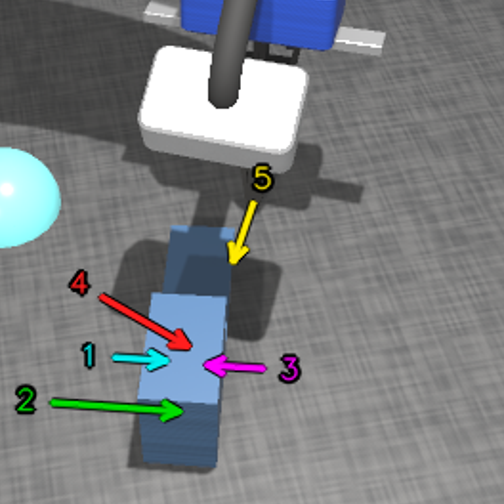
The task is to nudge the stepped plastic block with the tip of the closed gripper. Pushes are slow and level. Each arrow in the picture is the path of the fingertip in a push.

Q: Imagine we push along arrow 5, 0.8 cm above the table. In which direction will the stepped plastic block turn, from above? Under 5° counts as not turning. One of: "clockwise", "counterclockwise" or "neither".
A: neither
